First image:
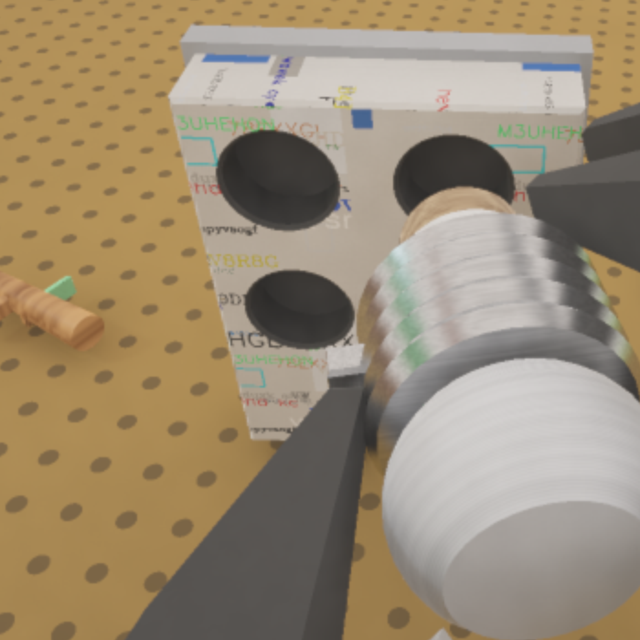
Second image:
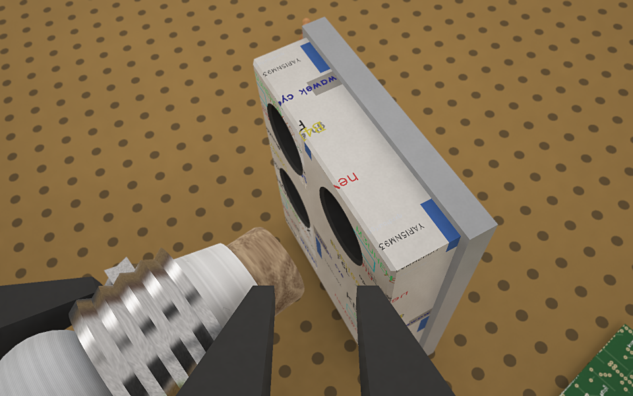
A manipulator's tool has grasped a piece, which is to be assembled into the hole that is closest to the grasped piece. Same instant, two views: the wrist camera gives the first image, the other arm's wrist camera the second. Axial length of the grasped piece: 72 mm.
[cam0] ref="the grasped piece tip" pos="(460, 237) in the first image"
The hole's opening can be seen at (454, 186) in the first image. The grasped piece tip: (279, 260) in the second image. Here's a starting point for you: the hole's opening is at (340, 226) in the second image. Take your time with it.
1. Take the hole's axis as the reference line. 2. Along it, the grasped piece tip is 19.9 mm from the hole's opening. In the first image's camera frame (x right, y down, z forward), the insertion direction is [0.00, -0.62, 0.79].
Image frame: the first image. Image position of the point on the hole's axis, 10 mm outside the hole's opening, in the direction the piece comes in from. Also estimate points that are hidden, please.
(451, 216)
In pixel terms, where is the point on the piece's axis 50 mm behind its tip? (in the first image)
(513, 435)
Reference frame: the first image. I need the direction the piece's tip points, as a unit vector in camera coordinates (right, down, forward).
[-0.19, -0.54, 0.82]
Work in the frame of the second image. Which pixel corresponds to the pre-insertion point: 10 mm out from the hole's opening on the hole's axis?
(309, 242)
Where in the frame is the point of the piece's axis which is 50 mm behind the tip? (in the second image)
(109, 379)
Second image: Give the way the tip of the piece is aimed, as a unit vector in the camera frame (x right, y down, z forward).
[0.78, -0.51, 0.37]
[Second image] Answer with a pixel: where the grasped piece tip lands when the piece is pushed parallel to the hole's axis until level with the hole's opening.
(343, 228)
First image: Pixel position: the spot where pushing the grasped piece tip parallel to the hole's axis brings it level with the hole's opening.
(464, 176)
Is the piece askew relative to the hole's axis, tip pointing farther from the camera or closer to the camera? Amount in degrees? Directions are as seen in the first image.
Farther, 6°
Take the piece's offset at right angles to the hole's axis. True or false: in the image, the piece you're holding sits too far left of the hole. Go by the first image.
False
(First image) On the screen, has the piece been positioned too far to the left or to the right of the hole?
It has been positioned too far to the right.
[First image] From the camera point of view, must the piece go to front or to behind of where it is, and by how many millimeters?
To behind, 2.7 mm
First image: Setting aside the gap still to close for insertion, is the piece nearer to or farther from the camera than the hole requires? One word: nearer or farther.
nearer
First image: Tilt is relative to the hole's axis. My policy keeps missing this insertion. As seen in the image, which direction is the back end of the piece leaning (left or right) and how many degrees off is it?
Right, 11 degrees
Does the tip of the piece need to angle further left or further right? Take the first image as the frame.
Further right
